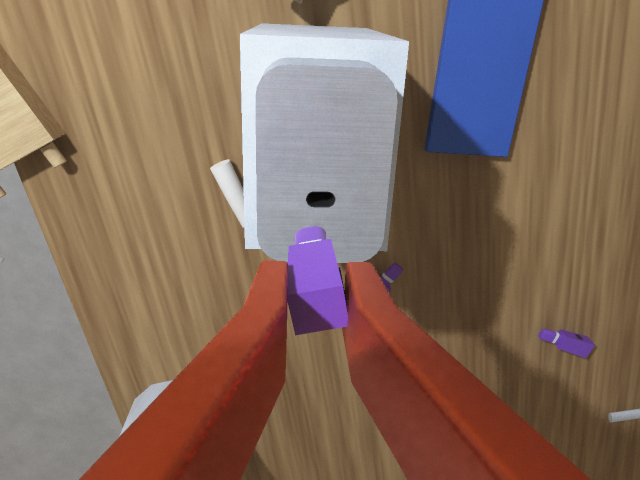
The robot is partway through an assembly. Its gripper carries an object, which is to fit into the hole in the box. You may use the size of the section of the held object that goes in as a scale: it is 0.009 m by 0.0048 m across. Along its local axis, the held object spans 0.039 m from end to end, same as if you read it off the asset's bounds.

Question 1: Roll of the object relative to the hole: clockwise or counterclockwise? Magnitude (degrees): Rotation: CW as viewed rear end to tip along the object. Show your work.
Across its tip, its midline runs from (298, 234) to (321, 230)
Matched to the hole, that would run from (298, 232) to (321, 232)
So it's rolled about 12° counterclockwise
Answer: 12° counterclockwise
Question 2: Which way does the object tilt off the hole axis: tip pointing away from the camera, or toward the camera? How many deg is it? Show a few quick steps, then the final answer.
Tip at (310, 232)
30 mm back along its center line: (316, 288)
If it were straight, that would be at (313, 284)
The difference has a component of 4.3 px away from the camera
At about 3.72 px/mm, that's 4.3 / 3.72 = 1.2 mm
Its rear end leans asin(1.2 / 30) = 2° that way, so its tip points toward the camera
Answer: 2° toward
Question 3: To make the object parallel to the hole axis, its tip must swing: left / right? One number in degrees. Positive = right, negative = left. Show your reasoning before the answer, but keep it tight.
Tip at (310, 232)
30 mm back along its center line: (316, 288)
If it were straight, that would be at (313, 284)
The difference has a component of 2.6 px right
At about 4.28 px/mm, that's 2.6 / 4.28 = 0.6 mm
Its rear end leans asin(0.6 / 30) = 1° that way, so its tip points left
Answer: 1
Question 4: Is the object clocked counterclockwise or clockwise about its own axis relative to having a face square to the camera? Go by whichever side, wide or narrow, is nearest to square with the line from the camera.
Counterclockwise
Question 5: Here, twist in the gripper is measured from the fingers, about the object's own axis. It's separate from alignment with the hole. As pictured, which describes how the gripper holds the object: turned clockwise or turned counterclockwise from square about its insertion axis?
It's held turned counterclockwise from square.
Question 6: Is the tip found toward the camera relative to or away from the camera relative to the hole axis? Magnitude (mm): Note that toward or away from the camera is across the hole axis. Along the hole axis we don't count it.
0.5 mm toward
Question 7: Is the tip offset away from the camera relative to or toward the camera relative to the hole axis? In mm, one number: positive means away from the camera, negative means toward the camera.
-0.5
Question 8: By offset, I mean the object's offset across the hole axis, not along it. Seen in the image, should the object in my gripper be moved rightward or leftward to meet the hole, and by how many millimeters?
Rightward, 4.2 mm
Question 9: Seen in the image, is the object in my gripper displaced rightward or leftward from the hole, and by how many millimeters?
Leftward, 4.2 mm
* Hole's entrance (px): (320, 199)
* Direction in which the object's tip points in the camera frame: [-0.07, -0.45, 0.89]
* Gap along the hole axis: 27.7 mm
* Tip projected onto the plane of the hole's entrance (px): (308, 199)
